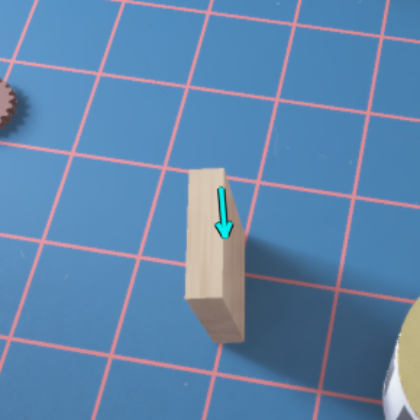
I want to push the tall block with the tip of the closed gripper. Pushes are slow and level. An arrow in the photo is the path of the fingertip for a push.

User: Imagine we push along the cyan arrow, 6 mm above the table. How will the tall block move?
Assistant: It slides along with almost no turn.
